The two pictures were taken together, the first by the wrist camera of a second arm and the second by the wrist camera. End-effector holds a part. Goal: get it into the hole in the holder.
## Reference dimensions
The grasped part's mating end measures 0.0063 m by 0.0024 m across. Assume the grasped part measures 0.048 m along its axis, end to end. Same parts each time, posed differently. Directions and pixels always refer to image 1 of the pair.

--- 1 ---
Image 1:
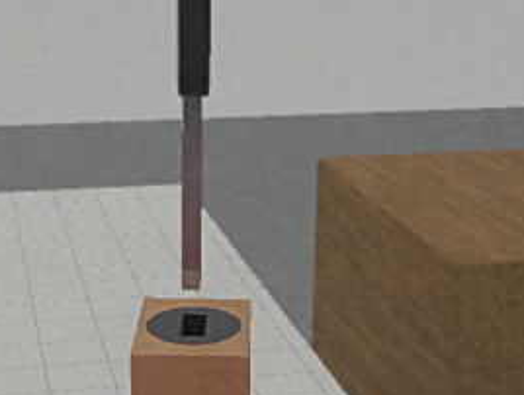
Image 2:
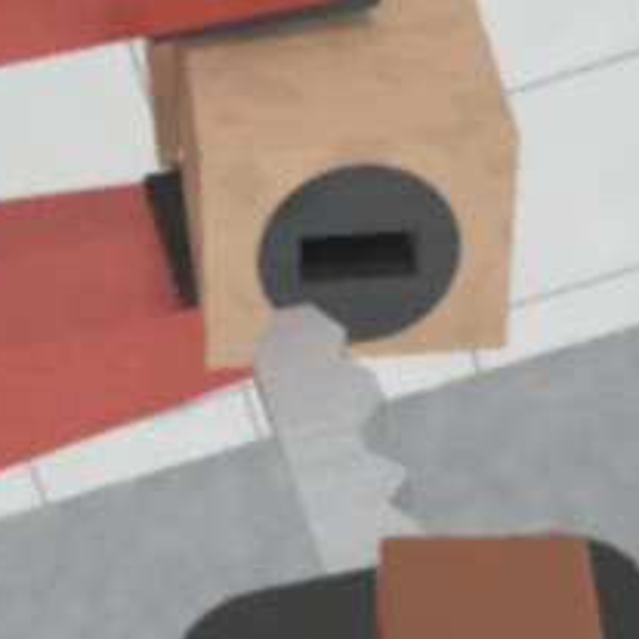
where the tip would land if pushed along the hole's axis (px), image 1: (191, 339)
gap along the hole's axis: 6.9 mm

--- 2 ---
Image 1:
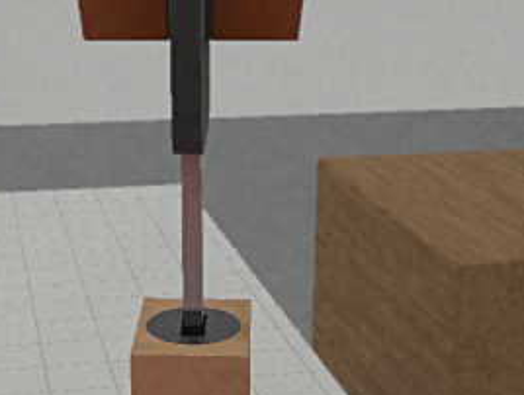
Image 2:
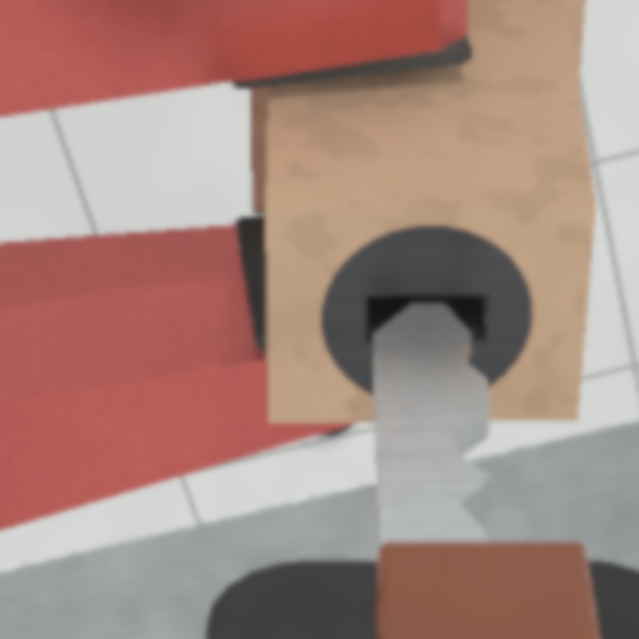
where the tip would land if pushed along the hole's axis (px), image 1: (193, 325)
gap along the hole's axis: 0.4 mm

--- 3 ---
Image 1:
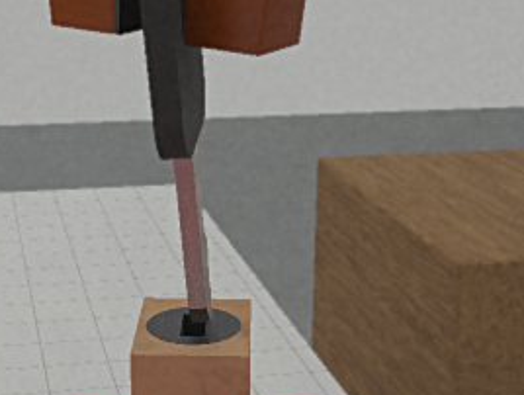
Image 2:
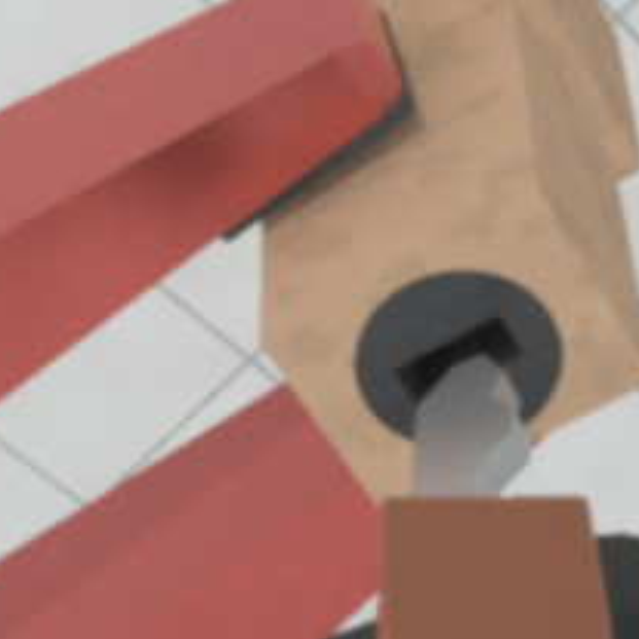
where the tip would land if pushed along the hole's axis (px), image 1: (202, 323)
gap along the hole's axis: 0.6 mm

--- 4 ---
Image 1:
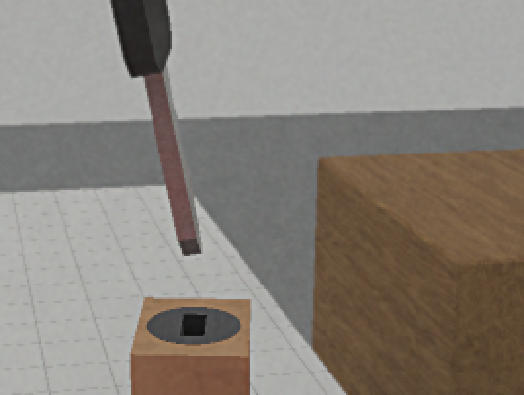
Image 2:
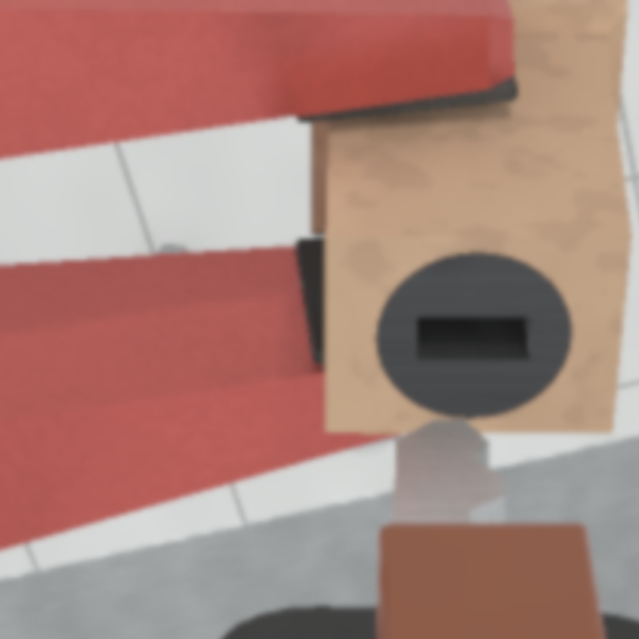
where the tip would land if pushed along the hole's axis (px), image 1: (193, 330)
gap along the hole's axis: 10.6 mm

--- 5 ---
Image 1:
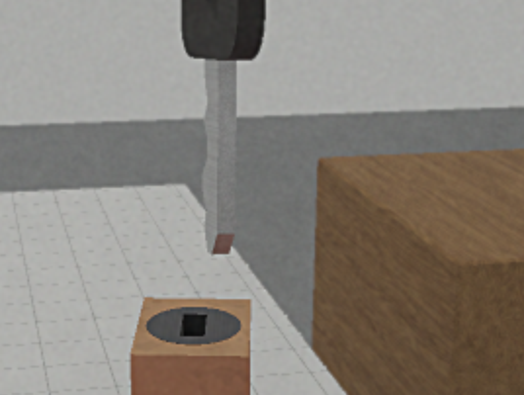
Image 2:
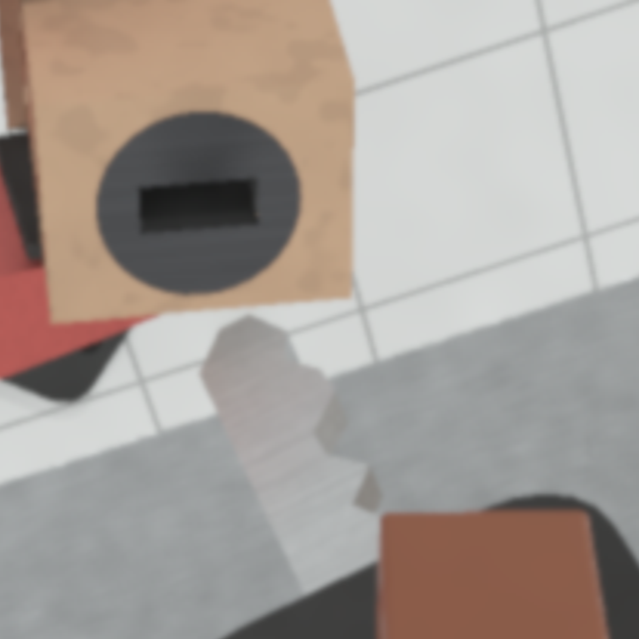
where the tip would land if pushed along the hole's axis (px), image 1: (218, 321)
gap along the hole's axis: 9.5 mm

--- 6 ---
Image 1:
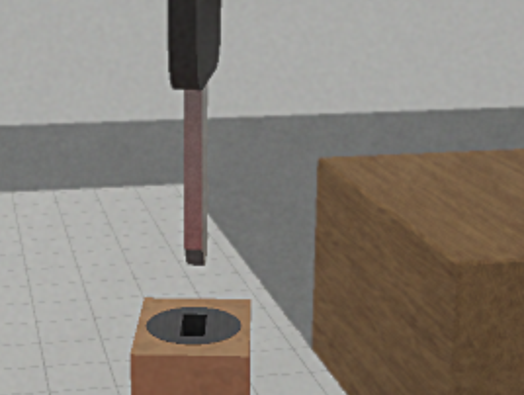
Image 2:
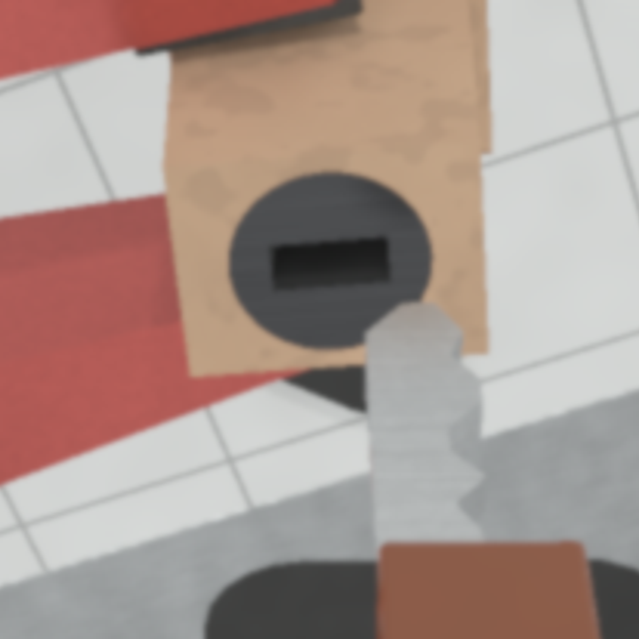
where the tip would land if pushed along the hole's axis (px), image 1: (196, 310)
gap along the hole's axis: 6.7 mm
